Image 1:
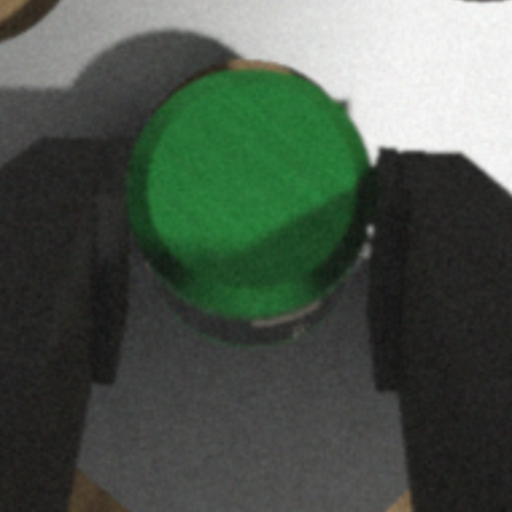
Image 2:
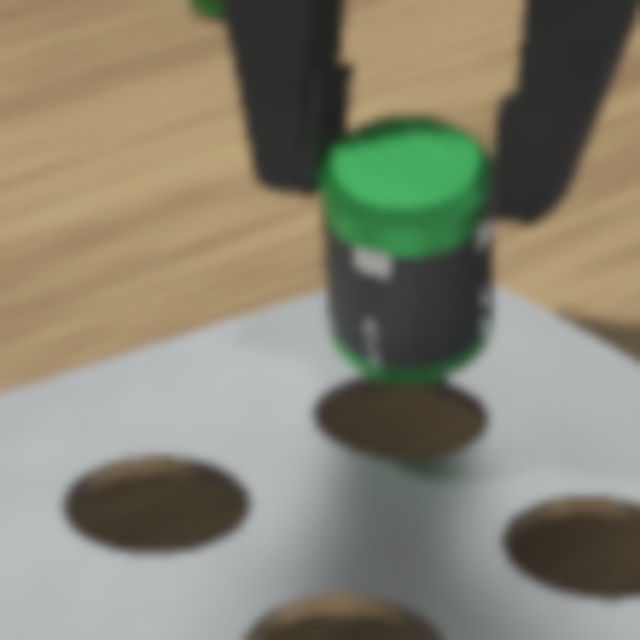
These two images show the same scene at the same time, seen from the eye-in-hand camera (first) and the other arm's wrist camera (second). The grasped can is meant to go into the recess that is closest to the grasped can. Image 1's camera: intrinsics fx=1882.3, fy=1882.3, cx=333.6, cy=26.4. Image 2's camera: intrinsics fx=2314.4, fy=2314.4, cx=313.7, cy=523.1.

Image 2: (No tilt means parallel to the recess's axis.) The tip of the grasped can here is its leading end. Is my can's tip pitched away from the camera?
Yes.
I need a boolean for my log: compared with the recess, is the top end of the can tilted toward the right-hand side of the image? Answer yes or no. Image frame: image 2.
no
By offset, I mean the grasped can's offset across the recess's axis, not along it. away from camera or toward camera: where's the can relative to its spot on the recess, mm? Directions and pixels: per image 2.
away from camera, 6.5 mm
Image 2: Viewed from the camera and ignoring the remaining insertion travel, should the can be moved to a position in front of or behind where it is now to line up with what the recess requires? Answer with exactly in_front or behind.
in_front
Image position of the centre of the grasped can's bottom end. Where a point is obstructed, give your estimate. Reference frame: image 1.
x=252, y=242
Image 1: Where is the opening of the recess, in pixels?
x=249, y=170
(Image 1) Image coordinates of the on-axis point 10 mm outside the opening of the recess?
x=249, y=180
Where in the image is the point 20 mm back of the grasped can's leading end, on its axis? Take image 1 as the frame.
x=252, y=207
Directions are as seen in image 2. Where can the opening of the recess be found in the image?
x=401, y=415
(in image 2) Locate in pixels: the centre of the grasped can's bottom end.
x=411, y=335
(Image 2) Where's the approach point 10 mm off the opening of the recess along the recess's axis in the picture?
x=404, y=349
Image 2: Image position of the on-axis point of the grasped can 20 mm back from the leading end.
x=407, y=224
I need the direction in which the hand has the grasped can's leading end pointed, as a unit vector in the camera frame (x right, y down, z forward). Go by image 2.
[0.05, 0.65, 0.76]
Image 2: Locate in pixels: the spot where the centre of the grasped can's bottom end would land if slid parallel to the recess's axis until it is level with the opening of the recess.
x=408, y=391
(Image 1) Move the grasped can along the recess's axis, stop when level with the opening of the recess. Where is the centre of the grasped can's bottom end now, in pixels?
x=252, y=230
